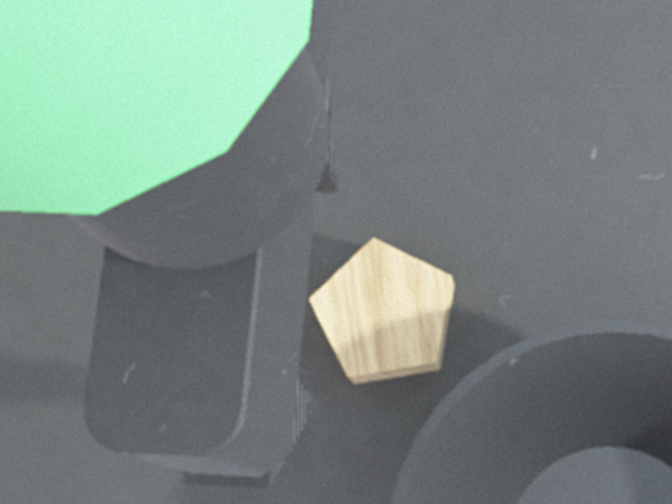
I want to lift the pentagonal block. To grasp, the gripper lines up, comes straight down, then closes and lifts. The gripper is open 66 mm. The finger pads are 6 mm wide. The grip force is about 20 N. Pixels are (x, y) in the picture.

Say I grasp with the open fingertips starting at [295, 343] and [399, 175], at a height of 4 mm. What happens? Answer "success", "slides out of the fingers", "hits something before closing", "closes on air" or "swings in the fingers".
slides out of the fingers
